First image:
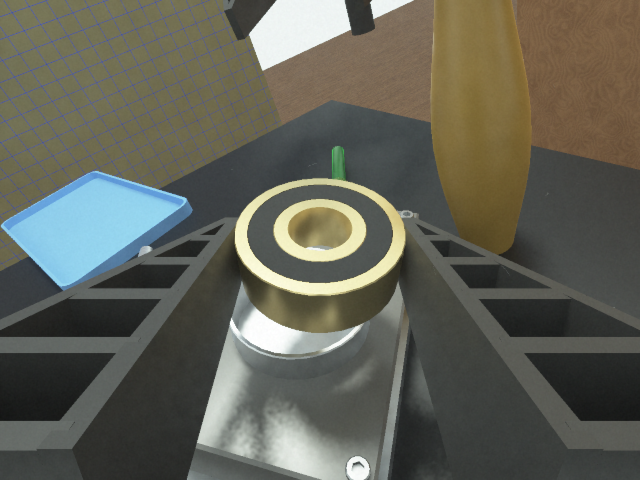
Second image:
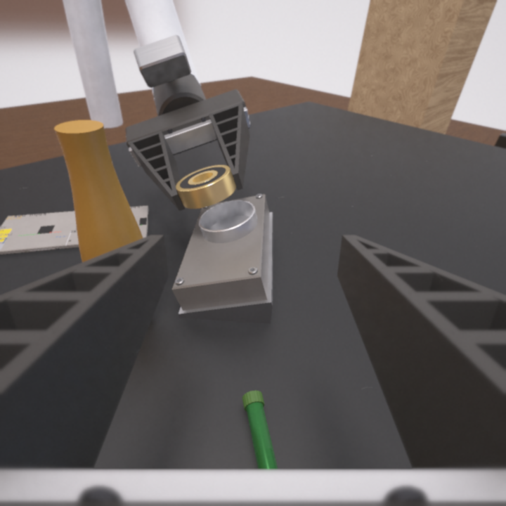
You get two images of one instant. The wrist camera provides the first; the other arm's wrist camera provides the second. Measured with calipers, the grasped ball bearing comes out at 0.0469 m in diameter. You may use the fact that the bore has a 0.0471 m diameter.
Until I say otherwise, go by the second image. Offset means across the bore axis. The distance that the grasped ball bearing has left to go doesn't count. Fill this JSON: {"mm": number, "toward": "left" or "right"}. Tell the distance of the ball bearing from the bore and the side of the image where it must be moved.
{"mm": 8, "toward": "right"}
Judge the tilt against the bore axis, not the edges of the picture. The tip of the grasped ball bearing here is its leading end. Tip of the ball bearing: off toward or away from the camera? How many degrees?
Toward, 3°
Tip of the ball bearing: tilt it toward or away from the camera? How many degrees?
Away, 3°
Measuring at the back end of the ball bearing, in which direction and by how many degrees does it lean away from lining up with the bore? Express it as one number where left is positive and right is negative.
+2°
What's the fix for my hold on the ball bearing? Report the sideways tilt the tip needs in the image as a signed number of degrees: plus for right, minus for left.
-2°
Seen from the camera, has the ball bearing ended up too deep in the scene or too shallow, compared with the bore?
Too deep
